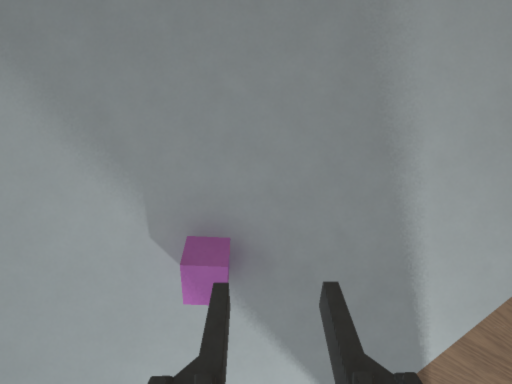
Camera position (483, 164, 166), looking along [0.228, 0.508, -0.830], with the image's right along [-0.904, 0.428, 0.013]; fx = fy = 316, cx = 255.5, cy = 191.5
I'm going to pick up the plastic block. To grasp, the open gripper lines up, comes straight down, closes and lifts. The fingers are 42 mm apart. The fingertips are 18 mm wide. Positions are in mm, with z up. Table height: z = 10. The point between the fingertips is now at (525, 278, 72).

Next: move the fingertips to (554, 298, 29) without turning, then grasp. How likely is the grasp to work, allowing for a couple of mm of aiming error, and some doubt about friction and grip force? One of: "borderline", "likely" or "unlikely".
unlikely

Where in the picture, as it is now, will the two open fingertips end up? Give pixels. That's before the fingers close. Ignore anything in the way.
(207, 270) and (274, 270)

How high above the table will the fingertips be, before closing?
19 mm
